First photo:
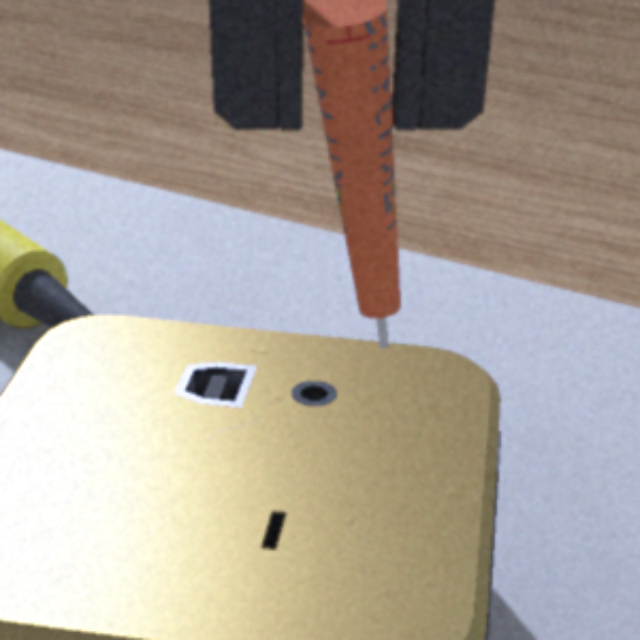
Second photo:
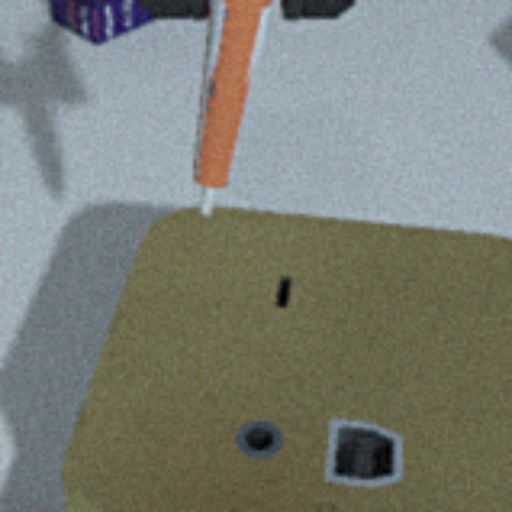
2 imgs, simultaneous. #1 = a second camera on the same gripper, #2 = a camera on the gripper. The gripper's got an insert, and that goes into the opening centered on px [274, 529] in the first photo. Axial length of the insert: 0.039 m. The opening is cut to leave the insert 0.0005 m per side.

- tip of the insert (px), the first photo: [383, 332]
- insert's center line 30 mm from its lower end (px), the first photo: [353, 87]
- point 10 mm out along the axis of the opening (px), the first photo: [273, 464]
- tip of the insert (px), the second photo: [205, 202]
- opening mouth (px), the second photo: [283, 291]
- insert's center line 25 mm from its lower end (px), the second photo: [235, 32]
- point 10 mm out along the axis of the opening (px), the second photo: [287, 243]
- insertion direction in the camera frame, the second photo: [0.01, 0.76, 0.66]
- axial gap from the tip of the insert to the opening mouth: 24 mm
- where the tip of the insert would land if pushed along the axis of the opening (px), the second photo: [206, 324]
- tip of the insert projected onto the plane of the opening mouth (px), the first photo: [373, 492]
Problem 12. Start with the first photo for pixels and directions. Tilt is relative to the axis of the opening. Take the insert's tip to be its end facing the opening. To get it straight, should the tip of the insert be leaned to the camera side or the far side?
Lean it 5° to the camera side.
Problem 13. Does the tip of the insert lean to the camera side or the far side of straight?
It leans to the far side, by 5°.
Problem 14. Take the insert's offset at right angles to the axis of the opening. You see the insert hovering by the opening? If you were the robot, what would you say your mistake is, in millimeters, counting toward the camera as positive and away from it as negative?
-8 mm
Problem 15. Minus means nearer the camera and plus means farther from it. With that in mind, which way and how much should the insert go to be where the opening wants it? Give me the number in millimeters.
-8 mm
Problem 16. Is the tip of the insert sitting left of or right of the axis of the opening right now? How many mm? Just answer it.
right, 12 mm
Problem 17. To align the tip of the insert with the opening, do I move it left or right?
left
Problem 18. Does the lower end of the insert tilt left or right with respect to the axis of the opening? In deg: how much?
right, 9°
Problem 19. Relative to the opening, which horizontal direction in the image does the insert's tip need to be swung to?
Left
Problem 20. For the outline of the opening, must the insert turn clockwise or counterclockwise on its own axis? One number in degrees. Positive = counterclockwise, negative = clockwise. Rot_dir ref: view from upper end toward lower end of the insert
-10
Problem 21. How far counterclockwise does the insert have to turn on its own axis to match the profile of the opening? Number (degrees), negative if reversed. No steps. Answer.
-10
